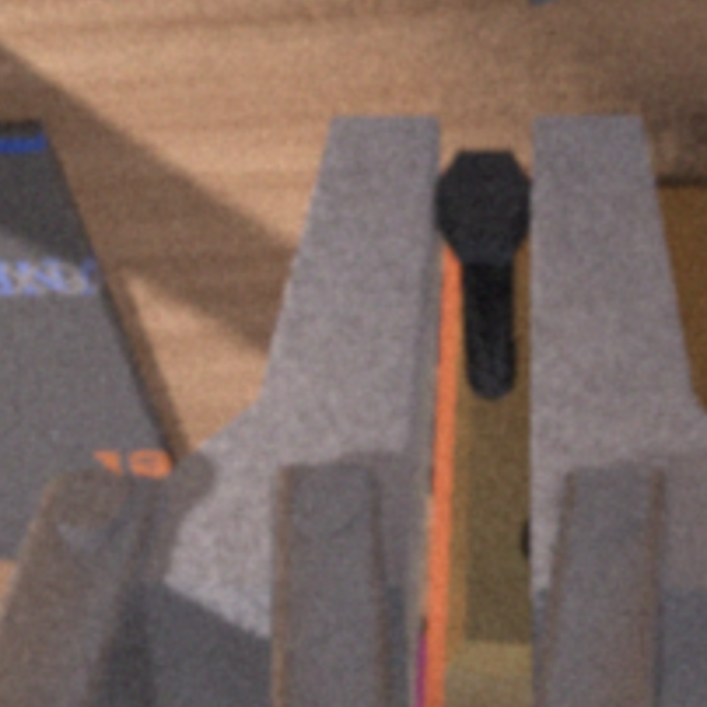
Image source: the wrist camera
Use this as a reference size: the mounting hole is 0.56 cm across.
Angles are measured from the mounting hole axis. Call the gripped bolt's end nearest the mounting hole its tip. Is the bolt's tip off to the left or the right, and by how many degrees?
The right, 2°
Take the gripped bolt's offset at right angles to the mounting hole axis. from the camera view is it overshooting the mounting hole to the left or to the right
to the left
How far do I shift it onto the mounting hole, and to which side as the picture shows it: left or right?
6.3 mm to the right
